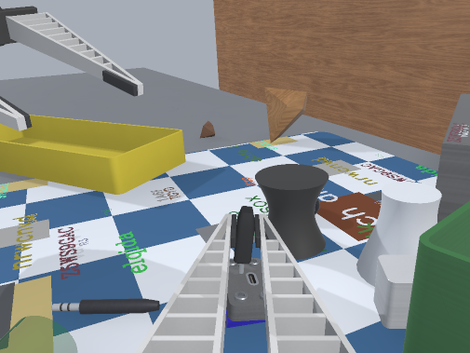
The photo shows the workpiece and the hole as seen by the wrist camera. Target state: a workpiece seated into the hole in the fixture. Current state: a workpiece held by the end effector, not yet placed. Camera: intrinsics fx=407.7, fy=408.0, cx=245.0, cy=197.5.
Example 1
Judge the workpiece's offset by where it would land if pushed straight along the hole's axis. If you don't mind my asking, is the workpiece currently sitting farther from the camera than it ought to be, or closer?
farther

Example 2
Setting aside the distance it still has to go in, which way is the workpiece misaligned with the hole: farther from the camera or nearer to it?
Farther

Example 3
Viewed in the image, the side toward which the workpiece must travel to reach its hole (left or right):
Right

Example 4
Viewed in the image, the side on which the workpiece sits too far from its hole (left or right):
Left

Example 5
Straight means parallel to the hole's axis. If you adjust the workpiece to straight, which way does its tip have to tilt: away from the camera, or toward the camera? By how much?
Away from the camera, 3 degrees

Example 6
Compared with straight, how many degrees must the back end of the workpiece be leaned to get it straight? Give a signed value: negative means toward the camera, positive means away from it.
-3°

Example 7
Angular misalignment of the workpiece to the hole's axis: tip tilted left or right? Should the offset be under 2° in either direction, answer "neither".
neither

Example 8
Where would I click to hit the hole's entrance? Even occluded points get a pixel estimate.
(252, 278)

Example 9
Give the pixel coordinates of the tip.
(241, 270)

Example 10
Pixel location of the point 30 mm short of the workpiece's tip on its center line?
(246, 213)

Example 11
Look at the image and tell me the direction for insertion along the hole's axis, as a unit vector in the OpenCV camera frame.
[-0.08, 0.92, 0.38]

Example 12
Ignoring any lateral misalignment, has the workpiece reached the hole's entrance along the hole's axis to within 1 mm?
yes

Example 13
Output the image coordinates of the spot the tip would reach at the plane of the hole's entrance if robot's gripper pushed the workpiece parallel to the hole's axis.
(240, 270)
